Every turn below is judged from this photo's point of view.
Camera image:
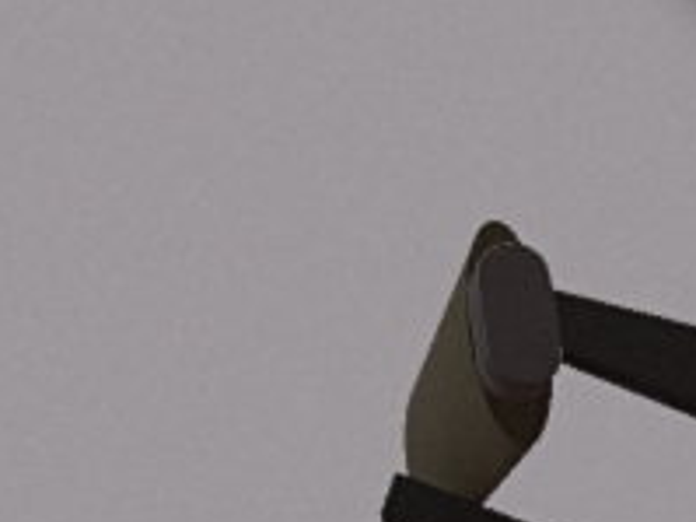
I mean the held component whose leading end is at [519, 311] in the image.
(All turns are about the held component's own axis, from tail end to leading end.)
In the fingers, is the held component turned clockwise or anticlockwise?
Anticlockwise

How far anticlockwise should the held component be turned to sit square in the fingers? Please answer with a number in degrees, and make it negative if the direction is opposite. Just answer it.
-26
